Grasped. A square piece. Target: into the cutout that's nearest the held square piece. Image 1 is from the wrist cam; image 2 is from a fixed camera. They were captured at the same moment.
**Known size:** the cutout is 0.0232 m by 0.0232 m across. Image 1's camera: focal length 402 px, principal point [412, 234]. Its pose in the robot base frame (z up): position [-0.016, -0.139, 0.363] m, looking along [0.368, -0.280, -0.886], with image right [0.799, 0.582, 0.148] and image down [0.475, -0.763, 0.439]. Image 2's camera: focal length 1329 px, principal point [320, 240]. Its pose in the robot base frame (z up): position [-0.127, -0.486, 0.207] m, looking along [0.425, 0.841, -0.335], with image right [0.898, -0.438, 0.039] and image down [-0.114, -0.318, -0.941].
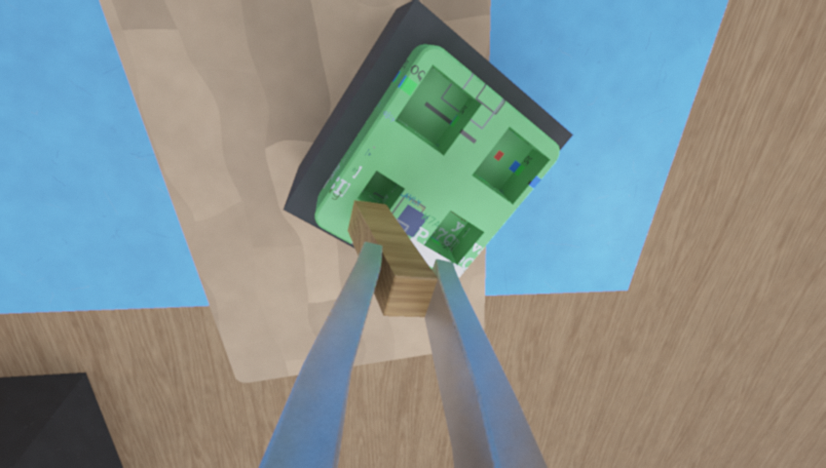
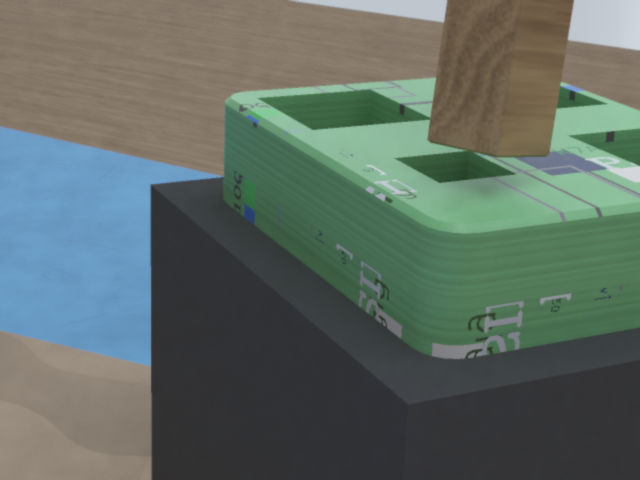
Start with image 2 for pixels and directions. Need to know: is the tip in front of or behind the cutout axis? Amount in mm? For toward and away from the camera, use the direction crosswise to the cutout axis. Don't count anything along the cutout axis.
In front, 14 mm

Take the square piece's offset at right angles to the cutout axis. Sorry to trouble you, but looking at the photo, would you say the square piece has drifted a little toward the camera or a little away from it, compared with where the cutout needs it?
toward

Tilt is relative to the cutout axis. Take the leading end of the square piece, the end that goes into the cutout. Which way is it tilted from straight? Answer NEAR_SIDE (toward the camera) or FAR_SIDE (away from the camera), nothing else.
NEAR_SIDE

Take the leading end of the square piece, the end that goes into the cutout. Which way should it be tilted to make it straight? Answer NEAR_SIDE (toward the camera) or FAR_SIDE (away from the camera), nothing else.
FAR_SIDE

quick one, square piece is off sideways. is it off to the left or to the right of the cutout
to the right

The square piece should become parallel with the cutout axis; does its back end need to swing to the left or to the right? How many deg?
Left, 4°

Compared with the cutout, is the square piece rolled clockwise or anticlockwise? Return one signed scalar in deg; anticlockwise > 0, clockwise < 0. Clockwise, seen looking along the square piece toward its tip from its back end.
+20

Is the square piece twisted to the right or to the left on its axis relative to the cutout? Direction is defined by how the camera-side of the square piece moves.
Right
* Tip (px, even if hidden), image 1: [366, 217]
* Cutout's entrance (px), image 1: [381, 193]
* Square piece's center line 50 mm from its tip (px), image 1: [386, 253]
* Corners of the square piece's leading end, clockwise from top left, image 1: [354, 200], [384, 205], [377, 232], [348, 229]
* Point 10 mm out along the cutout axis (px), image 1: [382, 199]
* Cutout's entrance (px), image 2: [454, 166]
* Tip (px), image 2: [487, 149]
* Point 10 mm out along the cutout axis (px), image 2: [457, 128]
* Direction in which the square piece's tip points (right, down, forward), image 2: [-0.13, 0.97, 0.19]
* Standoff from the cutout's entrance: 9 mm
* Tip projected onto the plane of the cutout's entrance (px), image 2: [485, 184]
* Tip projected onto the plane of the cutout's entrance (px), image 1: [365, 211]
